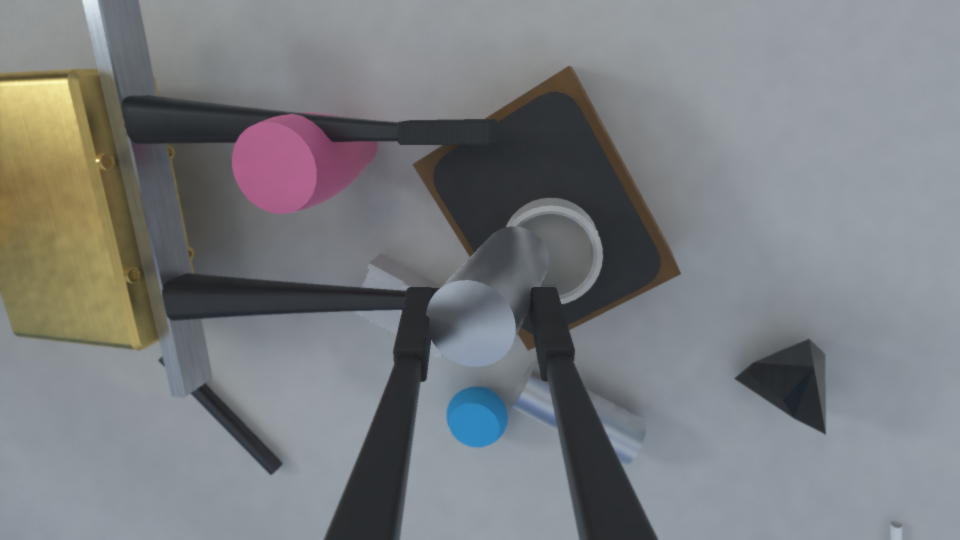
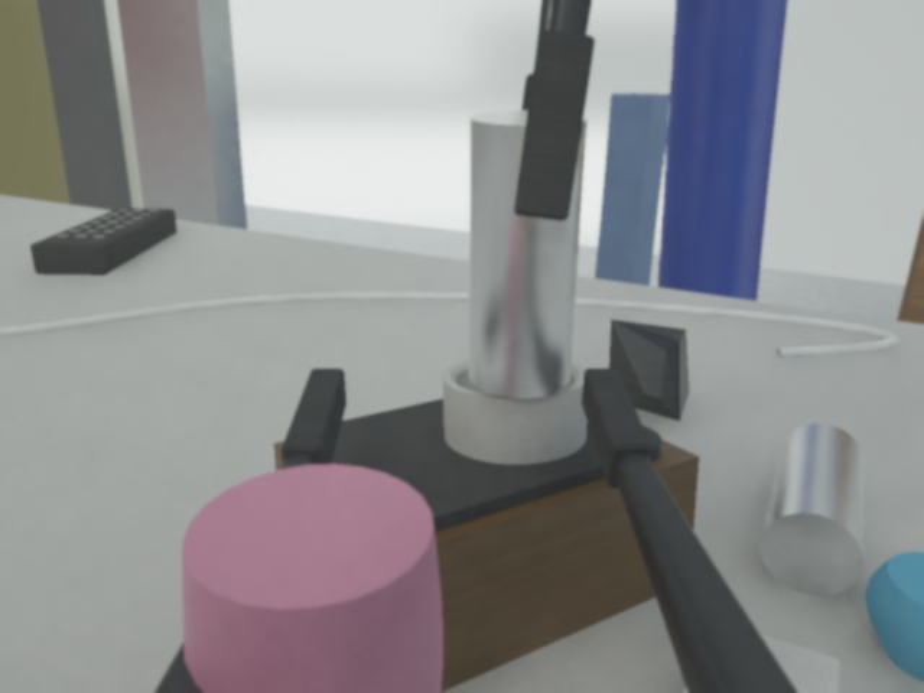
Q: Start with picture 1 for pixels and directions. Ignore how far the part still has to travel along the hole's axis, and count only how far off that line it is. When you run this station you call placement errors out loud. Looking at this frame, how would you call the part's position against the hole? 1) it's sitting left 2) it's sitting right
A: 1
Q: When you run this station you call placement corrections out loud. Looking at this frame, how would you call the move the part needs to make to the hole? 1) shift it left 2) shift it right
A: 2
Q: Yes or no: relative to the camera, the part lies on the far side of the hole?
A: Yes
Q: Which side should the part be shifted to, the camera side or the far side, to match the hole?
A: The camera side, 1.0 mm.
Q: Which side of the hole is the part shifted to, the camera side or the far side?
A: The far side, 1.0 mm.
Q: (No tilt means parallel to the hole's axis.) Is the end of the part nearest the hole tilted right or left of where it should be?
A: right
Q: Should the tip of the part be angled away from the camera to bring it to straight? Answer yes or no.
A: yes
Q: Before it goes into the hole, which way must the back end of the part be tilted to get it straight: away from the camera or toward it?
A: The back end must be tilted 2° toward the camera.
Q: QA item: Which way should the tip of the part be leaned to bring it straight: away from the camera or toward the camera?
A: The tip should be leaned 2° away from the camera.
